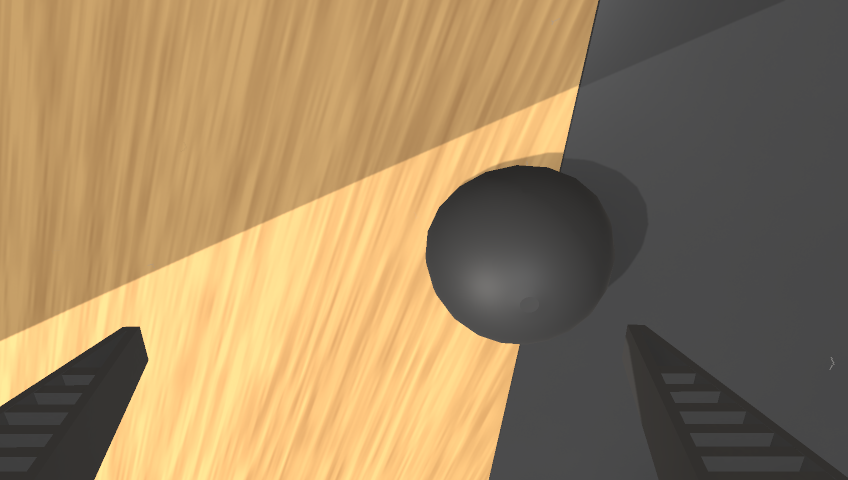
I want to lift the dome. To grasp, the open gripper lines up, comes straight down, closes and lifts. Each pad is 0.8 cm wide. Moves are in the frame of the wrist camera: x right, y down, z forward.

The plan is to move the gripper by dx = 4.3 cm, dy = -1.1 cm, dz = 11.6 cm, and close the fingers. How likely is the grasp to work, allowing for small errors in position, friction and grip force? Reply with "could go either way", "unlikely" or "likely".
likely

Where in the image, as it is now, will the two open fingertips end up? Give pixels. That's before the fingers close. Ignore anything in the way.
[393, 264] and [653, 263]

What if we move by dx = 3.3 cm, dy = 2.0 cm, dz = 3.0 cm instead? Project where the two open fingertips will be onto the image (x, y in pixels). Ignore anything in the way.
[335, 412] and [731, 411]

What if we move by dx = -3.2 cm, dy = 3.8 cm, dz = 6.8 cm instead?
[126, 441] and [446, 441]
